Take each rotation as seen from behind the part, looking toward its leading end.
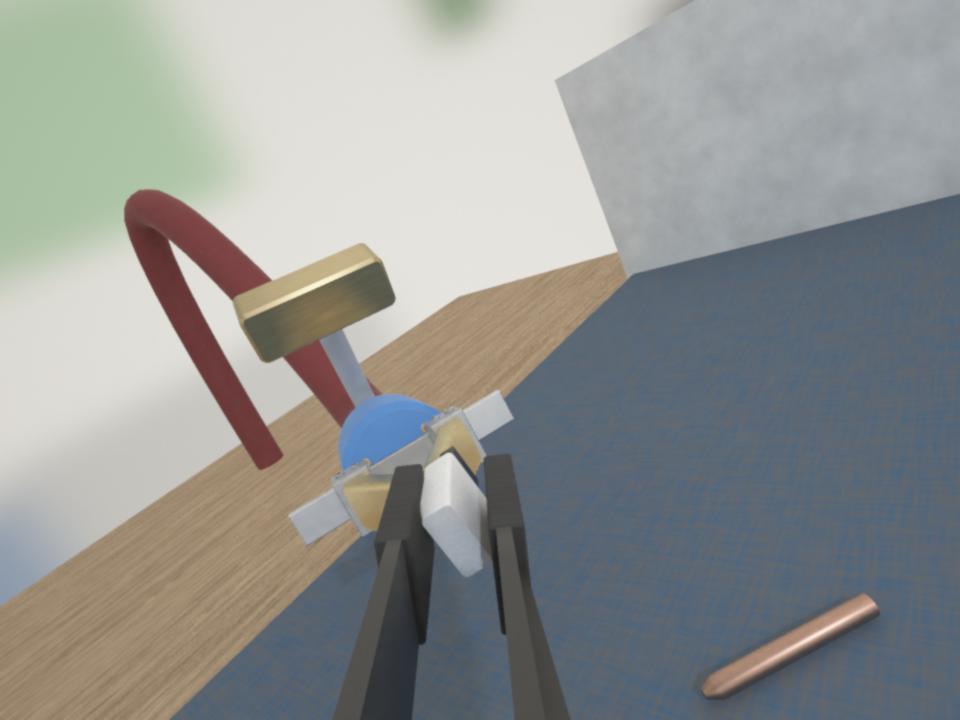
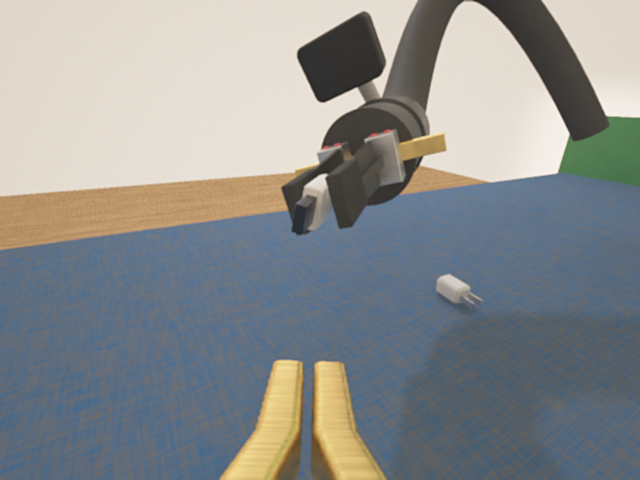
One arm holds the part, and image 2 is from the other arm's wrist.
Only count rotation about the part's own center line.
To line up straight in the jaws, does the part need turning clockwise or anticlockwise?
clockwise
